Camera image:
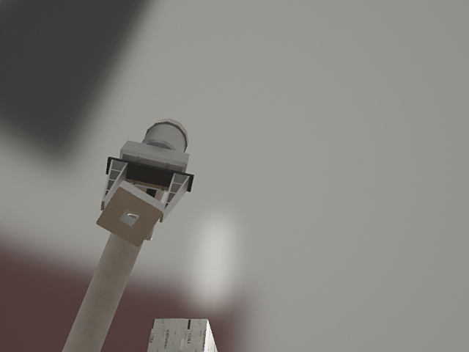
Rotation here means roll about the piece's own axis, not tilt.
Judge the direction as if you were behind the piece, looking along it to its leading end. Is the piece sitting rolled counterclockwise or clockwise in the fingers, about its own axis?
Counterclockwise
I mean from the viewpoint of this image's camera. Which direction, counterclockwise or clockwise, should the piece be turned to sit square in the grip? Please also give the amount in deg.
Counterclockwise, 21 degrees
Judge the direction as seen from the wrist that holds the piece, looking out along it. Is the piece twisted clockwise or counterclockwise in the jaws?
Counterclockwise
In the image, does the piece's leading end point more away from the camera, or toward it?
Toward
